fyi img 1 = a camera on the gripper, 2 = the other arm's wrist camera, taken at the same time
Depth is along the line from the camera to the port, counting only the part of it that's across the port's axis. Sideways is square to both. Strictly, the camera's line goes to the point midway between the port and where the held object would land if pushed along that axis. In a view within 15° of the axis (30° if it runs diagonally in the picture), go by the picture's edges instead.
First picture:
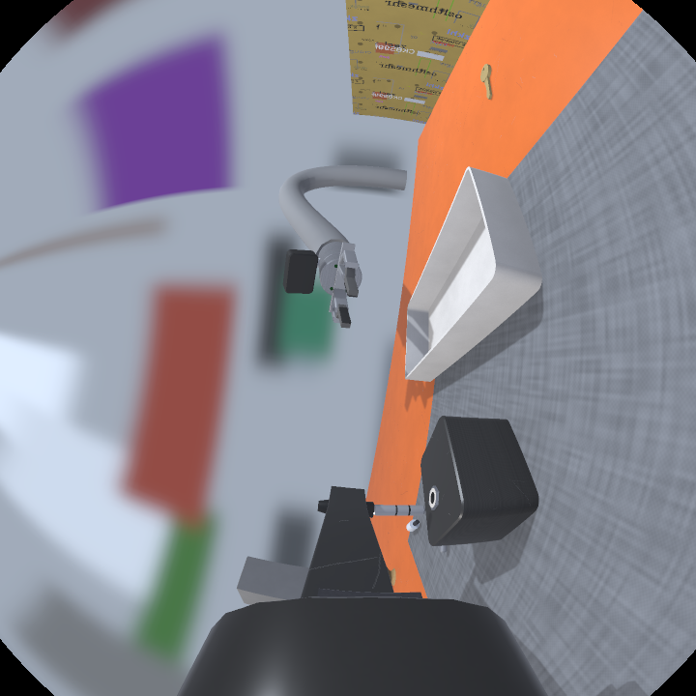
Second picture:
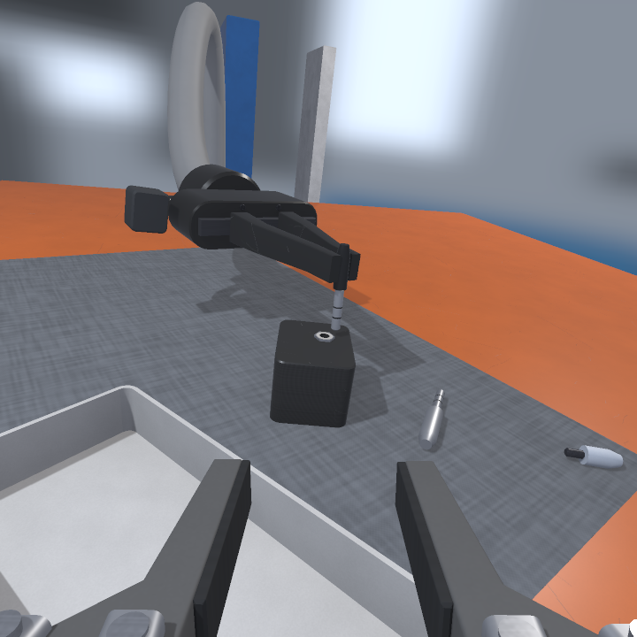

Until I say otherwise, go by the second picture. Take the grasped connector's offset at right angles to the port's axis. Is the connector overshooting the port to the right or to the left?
right

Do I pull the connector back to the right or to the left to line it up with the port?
left

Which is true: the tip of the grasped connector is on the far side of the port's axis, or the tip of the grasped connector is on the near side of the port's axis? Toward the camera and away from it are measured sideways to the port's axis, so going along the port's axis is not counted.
Far side

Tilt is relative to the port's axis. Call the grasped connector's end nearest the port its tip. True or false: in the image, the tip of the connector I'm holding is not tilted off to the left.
True

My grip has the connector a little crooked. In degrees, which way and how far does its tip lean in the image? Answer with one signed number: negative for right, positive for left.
-2°

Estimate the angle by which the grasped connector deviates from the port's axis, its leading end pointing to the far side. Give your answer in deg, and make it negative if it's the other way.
-2

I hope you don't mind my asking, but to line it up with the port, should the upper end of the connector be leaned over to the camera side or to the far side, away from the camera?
Camera side
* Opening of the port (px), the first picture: (432, 497)
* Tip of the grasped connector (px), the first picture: (423, 510)
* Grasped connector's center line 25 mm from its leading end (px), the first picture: (381, 510)
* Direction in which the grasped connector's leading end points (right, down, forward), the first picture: [0.99, 0.11, 0.05]
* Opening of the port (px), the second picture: (324, 335)
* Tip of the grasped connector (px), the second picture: (335, 329)
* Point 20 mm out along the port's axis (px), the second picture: (328, 309)
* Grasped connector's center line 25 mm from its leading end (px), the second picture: (338, 295)
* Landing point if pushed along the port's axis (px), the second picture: (334, 333)
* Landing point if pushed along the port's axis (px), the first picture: (429, 510)

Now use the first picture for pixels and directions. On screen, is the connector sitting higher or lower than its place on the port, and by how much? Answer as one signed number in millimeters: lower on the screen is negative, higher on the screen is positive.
-7 mm

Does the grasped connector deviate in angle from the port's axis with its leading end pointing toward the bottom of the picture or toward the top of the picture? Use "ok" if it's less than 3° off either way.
ok
